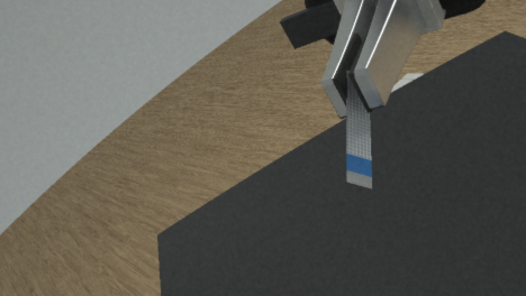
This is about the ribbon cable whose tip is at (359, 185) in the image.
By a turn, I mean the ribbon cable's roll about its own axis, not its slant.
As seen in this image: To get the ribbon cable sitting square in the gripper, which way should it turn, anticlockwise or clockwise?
Clockwise
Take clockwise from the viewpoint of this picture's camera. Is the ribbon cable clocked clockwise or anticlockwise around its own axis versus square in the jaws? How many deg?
30 deg anticlockwise
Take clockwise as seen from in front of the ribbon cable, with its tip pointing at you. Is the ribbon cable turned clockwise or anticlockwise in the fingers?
Anticlockwise
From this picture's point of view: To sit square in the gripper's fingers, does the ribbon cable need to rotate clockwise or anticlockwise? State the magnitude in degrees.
30 deg clockwise
